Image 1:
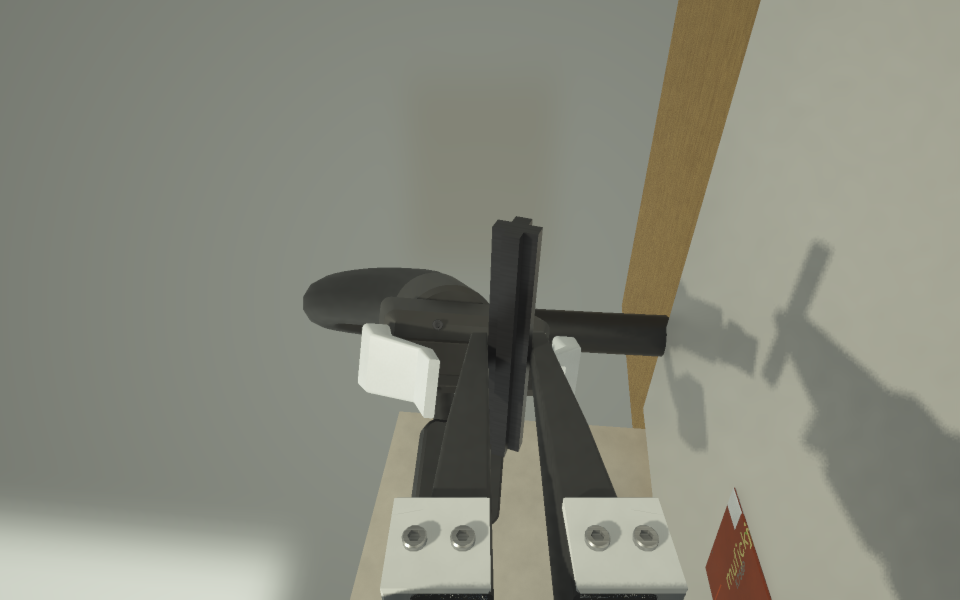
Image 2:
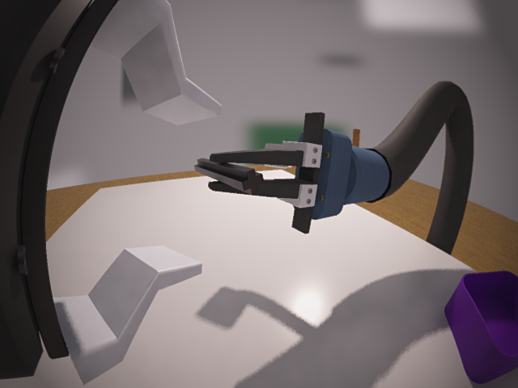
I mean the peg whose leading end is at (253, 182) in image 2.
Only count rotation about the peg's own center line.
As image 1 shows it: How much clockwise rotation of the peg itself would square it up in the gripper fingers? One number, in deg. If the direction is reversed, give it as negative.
-20
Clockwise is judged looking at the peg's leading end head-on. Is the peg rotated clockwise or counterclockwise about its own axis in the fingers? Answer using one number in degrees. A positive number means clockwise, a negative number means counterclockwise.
-20
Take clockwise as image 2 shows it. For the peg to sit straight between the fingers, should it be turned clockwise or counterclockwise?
Clockwise
